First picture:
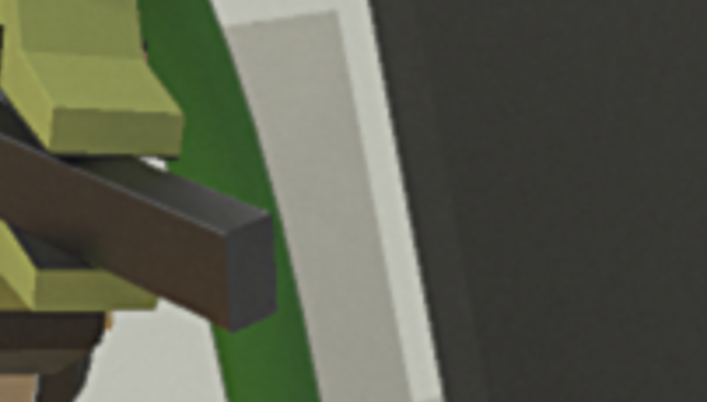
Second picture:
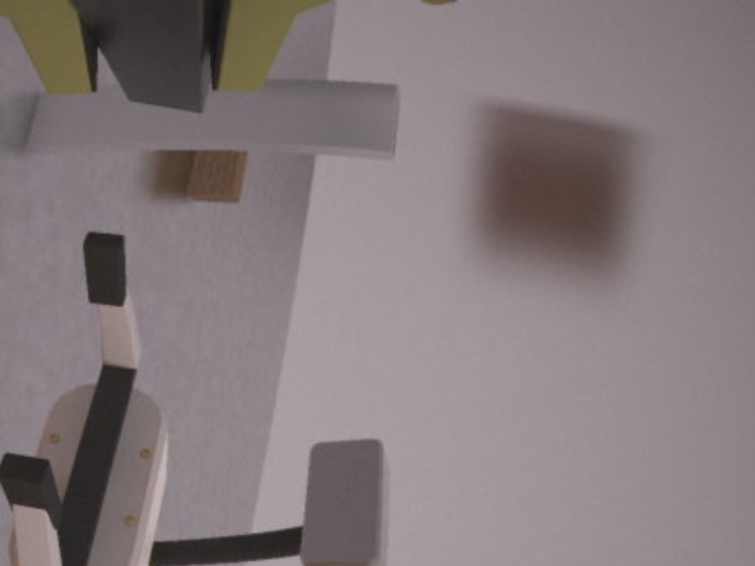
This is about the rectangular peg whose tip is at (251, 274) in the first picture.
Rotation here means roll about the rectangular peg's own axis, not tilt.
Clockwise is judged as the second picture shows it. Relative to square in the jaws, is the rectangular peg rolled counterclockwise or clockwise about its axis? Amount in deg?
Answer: clockwise, 12°
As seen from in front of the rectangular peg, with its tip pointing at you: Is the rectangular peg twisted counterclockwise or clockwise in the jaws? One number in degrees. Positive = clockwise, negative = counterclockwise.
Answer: -12
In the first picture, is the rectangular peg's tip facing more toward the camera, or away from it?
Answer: toward
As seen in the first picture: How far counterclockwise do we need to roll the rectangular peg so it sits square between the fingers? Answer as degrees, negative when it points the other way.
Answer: -12
